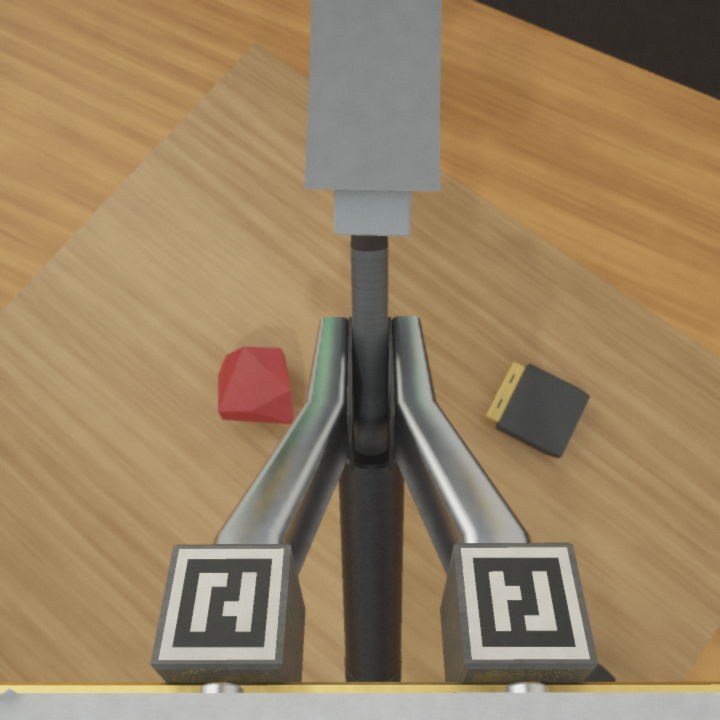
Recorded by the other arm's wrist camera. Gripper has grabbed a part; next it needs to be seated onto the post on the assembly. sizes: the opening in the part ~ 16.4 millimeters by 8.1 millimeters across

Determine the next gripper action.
Swing the part's back end 2° toward the viewer, pivoting on its leading end. Move the part 0.07 cm to the left and 0.42 cm away from the viewer. Then slide it straight on.

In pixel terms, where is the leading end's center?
[373, 221]

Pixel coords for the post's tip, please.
[369, 238]

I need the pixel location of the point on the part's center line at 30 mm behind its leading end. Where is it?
[377, 31]

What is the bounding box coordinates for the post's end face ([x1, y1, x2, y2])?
[350, 227, 388, 251]

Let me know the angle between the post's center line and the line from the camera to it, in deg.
73°

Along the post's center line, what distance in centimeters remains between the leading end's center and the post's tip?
0.45 cm

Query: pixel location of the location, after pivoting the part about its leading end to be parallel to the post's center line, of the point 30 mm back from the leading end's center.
[372, 31]

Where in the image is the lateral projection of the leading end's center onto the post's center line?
[369, 214]

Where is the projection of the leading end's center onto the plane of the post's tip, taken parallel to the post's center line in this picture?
[373, 245]
